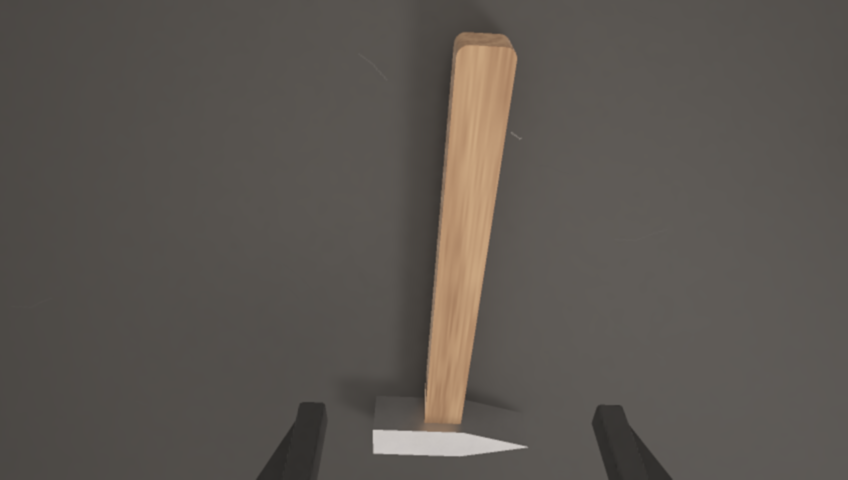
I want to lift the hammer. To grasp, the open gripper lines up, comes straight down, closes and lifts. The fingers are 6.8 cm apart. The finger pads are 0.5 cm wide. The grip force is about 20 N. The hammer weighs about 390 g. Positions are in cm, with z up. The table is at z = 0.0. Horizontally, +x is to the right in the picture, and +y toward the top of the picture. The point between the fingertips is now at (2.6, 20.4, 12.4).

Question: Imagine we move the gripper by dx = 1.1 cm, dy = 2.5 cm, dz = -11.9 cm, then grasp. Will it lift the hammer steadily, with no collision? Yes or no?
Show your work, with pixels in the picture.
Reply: Open fingertips: (391, 130) and (555, 132)
Their height above the table: 0.5 cm
Way in: clear.
The fingers overlap it by 1.3 cm from their tips.
Width at the pads: 2.1 cm
Once gripped, the pads press on it head-on.
Weight: about 390 g
Center of mass: (438, 409), 17.8 cm horizontally from the middle of where it's gripped
That's more twist than the pads can resist.
Answer: No

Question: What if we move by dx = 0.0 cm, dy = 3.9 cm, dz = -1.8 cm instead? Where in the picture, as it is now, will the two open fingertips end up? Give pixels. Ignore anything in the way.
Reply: (321, 245) and (604, 247)

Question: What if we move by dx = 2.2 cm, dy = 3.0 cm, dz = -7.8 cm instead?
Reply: (416, 165) and (614, 167)

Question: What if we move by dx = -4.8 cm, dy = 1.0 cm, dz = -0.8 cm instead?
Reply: (141, 361) and (406, 363)

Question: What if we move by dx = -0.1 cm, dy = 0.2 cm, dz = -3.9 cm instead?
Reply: (342, 300) and (558, 302)

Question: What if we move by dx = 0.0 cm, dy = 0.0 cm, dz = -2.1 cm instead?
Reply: (338, 350) and (574, 352)

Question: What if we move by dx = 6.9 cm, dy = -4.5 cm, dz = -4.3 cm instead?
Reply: (544, 388) and (726, 390)

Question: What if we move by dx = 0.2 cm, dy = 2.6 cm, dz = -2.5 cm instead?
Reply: (340, 271) and (596, 274)
